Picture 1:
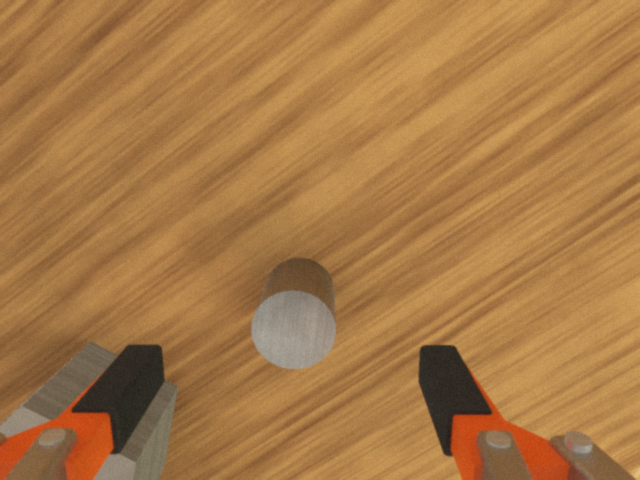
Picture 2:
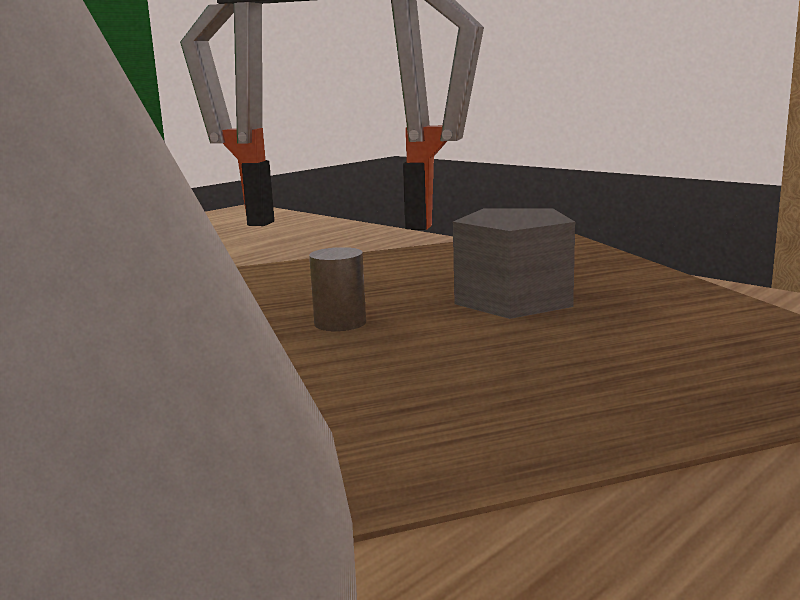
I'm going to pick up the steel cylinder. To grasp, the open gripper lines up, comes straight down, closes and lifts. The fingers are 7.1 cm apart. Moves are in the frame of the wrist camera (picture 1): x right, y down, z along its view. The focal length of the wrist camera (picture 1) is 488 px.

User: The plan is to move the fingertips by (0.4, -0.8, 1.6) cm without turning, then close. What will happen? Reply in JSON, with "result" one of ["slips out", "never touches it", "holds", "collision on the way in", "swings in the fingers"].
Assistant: {"result": "holds"}

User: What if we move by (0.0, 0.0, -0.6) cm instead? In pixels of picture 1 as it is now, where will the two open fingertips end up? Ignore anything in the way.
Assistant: (156, 369) and (423, 370)

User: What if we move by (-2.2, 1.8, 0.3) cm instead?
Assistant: (91, 425) and (340, 426)

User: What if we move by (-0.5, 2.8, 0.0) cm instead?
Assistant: (144, 463) and (399, 464)

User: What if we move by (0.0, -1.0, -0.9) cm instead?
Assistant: (153, 332) and (425, 333)

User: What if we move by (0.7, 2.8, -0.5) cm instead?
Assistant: (185, 472) and (450, 474)
